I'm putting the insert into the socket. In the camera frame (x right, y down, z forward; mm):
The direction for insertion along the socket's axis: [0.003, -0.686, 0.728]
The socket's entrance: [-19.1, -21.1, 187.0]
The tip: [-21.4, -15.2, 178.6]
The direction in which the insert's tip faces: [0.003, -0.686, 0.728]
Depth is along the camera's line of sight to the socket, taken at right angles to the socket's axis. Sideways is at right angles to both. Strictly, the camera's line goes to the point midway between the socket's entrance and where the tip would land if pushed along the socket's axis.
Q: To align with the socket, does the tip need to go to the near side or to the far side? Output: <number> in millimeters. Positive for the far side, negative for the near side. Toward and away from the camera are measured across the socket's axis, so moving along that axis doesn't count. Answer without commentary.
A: 1
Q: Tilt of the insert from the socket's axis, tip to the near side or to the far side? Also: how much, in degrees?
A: 0.0°
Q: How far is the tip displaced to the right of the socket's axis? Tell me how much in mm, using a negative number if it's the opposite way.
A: -2
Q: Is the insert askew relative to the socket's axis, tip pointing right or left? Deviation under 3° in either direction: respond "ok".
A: ok
